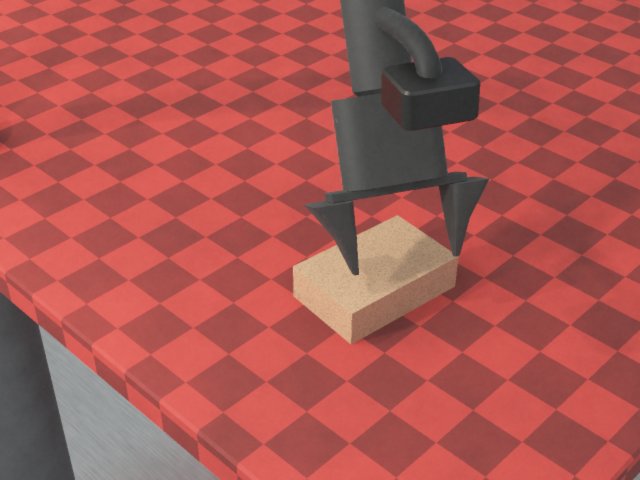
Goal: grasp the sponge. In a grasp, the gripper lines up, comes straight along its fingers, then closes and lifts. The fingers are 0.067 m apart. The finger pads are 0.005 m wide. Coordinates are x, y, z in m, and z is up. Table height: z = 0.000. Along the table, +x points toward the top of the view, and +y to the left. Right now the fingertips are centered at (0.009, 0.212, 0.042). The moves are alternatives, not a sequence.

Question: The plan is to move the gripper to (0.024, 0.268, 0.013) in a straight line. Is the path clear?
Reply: No.

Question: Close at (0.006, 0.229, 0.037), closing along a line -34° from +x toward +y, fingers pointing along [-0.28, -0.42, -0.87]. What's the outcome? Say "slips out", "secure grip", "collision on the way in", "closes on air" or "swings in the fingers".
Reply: closes on air

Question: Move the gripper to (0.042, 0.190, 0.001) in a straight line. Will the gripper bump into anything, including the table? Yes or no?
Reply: Yes

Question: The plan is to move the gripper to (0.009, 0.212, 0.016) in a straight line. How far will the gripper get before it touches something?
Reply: About 0.015 m
